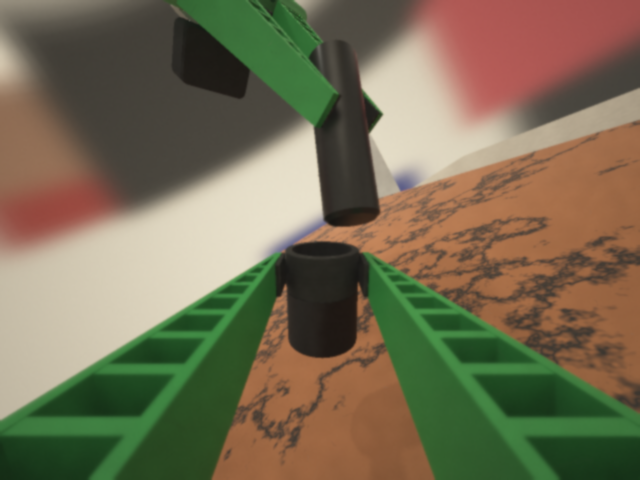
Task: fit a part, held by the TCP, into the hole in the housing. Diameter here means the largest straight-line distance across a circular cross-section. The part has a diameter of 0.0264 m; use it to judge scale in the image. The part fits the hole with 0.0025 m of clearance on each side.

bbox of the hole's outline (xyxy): [291, 242, 352, 256]
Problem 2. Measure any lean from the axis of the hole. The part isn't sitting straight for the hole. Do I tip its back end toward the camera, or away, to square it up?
Toward
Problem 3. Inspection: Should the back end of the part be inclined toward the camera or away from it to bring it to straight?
The back end should be inclined 23° toward the camera.
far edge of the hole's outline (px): (323, 242)
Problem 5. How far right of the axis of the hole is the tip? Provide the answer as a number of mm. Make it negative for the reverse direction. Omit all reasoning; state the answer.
14.6
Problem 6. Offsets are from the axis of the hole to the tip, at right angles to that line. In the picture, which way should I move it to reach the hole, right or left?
left
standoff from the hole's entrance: 16.0 mm
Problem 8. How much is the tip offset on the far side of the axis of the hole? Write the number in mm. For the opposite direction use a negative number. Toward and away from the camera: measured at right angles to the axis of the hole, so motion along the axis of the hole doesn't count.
-11.6
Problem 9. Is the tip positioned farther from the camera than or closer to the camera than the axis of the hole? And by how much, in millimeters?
11.6 mm closer
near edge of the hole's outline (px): (320, 256)
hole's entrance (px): (321, 248)
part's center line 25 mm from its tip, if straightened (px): (353, 164)
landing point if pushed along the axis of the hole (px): (351, 254)
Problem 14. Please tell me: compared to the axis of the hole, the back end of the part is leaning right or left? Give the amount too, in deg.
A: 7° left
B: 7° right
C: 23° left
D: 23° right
A
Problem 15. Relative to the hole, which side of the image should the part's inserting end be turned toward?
Left
